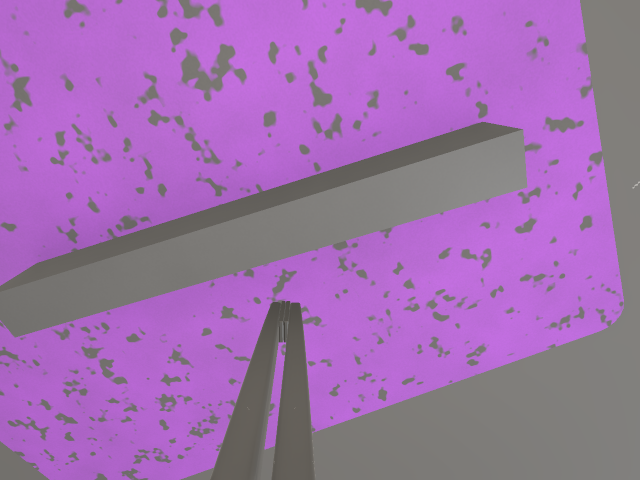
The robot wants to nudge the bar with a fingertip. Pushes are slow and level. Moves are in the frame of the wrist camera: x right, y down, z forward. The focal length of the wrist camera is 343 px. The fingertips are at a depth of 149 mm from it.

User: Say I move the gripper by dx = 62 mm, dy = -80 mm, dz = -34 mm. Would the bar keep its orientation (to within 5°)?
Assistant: No.

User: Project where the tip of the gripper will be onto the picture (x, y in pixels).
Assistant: (460, 93)

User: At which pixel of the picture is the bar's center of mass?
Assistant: (246, 230)

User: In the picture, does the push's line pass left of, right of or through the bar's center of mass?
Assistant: Right of it

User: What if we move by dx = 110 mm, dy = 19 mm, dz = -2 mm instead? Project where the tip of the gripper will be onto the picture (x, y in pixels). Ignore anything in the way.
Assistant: (542, 355)

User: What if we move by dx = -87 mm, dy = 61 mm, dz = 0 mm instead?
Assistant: (86, 450)
